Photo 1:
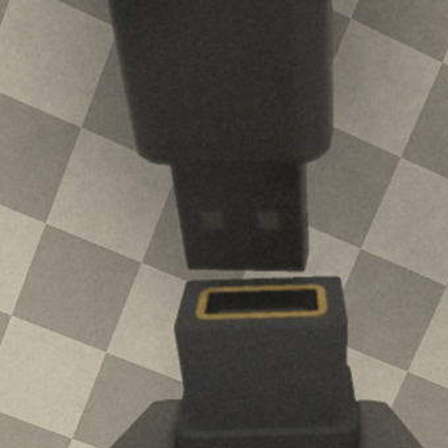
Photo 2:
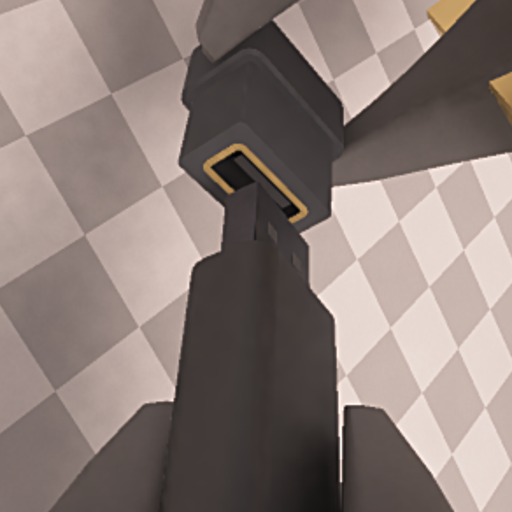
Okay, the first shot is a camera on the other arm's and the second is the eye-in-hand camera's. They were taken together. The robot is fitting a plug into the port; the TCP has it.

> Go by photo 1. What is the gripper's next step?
Roll the plug 8° counterclockwise, as seen from its rear end. Shift the plug 1.1 mm right and 1.6 mm away from the camera. Then slide it straight in.
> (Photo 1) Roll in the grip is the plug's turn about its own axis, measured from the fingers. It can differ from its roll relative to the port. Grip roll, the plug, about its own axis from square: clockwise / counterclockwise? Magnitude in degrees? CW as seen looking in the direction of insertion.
counterclockwise, 29°
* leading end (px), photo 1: (249, 261)
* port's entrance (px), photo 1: (262, 301)
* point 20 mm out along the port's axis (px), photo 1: (250, 116)
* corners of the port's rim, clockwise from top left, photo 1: (208, 292), (316, 288), (319, 311), (203, 315)
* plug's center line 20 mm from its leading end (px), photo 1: (228, 52)
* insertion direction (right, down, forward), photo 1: [0.03, 0.84, 0.54]
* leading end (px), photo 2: (269, 220)
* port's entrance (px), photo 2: (256, 189)
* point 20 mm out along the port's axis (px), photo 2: (242, 312)
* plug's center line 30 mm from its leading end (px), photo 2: (259, 441)
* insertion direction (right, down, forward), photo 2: [0.02, -0.71, 0.70]
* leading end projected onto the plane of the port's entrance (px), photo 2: (272, 188)
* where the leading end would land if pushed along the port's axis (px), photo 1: (253, 310)
